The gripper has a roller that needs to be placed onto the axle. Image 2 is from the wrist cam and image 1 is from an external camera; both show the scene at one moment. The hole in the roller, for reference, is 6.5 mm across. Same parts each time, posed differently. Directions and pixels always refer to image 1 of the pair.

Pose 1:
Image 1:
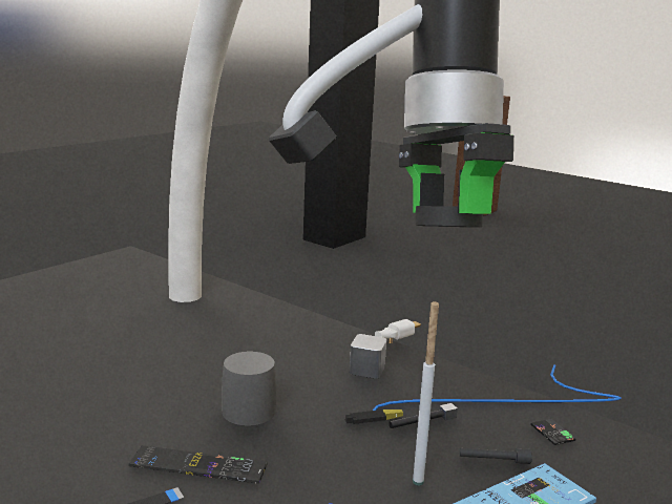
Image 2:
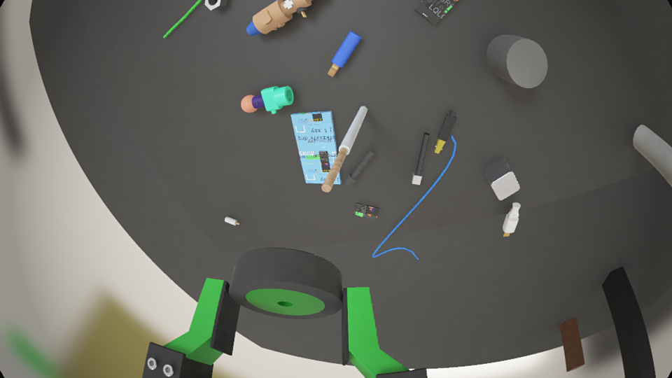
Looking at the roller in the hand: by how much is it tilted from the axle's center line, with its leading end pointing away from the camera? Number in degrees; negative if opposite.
-15
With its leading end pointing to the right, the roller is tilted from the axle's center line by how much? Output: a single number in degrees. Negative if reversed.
4
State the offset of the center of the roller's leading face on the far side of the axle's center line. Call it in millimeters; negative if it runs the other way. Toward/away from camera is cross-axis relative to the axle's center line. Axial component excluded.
2
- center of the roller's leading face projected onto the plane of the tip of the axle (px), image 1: [441, 302]
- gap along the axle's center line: 58 mm

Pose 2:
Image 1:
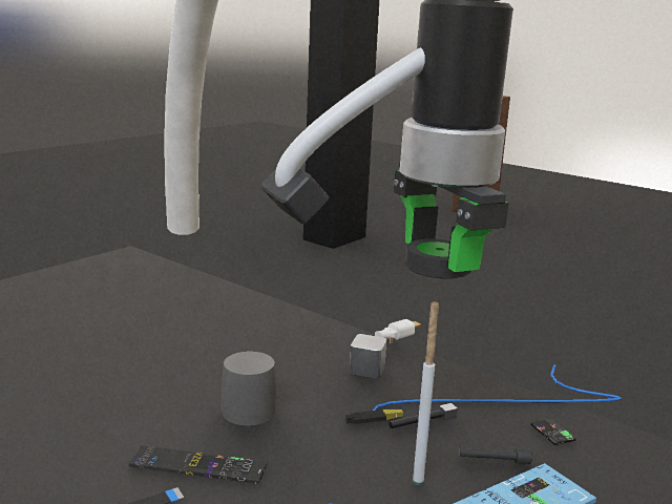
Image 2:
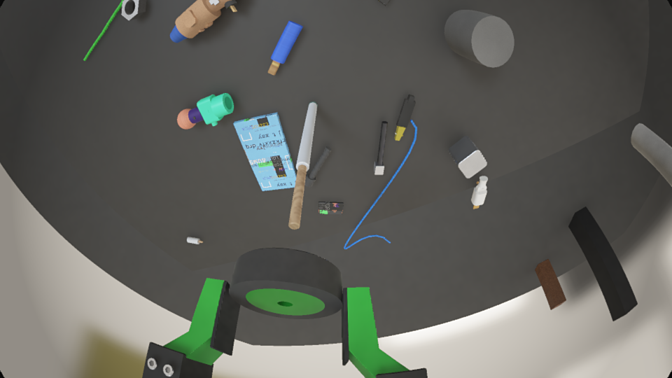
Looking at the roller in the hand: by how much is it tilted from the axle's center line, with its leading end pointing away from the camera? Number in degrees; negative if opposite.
0
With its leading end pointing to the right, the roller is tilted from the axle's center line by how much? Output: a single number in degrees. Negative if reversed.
-1
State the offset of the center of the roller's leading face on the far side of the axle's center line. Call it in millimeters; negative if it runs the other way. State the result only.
0
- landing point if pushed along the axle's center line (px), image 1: [434, 303]
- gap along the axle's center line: 28 mm

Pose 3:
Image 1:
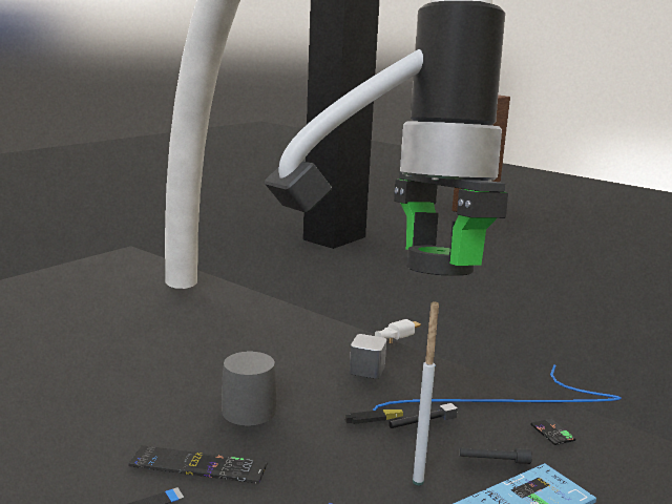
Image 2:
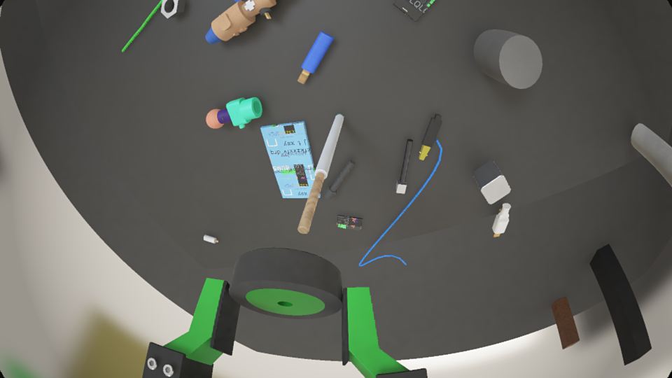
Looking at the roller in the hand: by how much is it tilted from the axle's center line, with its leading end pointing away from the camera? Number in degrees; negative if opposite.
-9
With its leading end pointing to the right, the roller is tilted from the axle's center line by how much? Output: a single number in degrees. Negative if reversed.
1
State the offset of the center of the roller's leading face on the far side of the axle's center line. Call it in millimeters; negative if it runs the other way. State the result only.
0
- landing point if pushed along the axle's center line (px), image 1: [436, 303]
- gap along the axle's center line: 26 mm
